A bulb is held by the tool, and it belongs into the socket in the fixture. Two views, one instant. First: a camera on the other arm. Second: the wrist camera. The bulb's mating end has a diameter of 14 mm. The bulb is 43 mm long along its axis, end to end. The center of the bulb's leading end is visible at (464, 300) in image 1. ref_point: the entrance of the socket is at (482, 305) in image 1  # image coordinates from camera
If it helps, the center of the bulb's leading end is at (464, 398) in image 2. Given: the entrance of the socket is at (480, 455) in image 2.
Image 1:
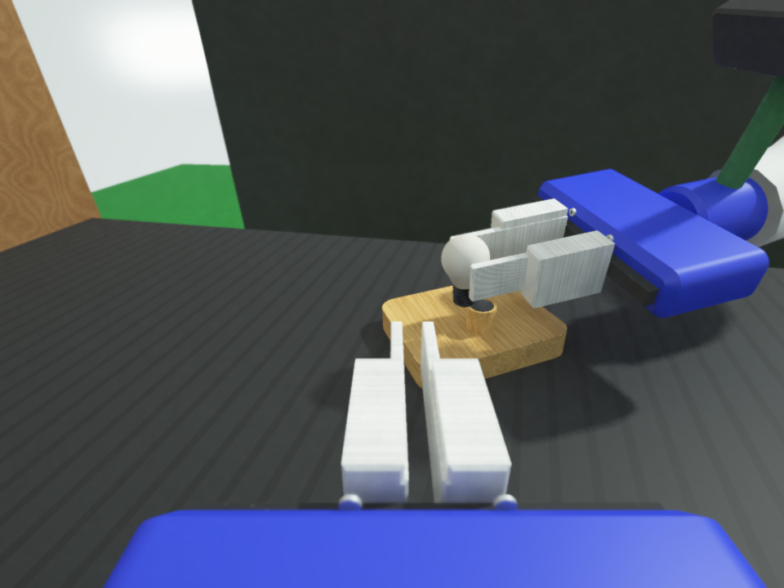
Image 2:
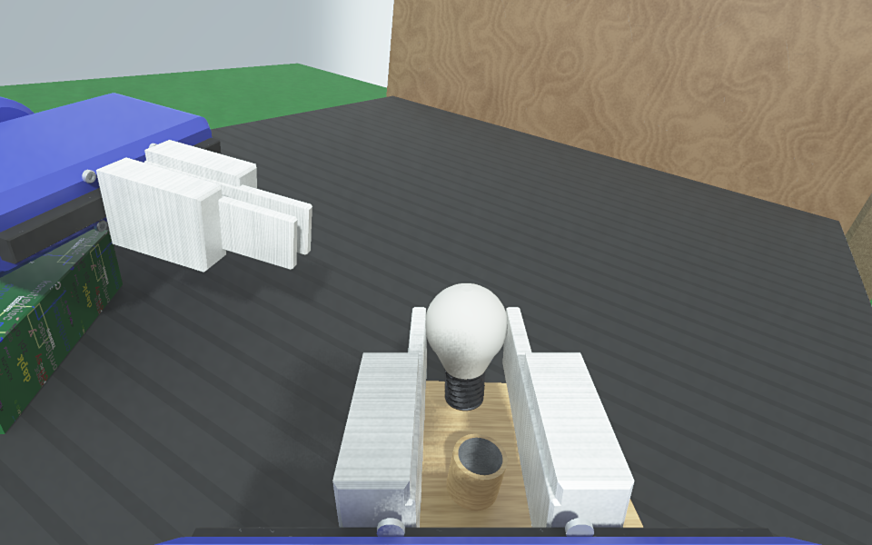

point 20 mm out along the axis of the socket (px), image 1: (484, 277)
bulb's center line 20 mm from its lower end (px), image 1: (464, 273)
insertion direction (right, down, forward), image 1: [0.04, 0.87, 0.49]
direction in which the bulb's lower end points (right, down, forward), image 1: [0.08, 0.78, 0.62]
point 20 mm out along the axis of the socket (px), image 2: (491, 413)
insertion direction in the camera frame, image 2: [-0.14, 0.85, 0.51]
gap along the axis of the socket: 10.1 mm
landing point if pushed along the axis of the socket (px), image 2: (459, 418)
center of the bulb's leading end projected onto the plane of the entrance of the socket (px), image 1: (463, 314)
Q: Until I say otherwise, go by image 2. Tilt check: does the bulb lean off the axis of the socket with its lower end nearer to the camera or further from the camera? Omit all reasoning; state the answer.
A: nearer
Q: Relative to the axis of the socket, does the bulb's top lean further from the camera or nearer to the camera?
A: further
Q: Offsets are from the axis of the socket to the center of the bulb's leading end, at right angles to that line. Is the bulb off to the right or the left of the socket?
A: It's off to the left.
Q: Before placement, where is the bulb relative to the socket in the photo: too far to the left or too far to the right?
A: It's too far to the left.
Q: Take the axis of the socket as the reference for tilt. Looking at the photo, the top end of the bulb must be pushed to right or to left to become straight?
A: right
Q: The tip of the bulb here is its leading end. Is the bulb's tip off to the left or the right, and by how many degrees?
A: The right, 9°
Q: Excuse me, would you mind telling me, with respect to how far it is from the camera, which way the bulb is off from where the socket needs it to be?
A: Too far from the camera
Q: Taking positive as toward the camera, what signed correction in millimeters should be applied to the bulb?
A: +13.4 mm
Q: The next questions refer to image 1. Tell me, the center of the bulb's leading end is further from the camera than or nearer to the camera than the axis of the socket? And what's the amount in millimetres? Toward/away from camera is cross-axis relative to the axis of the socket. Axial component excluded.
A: nearer, 12.4 mm
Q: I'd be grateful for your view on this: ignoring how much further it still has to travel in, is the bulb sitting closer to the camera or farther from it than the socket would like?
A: closer
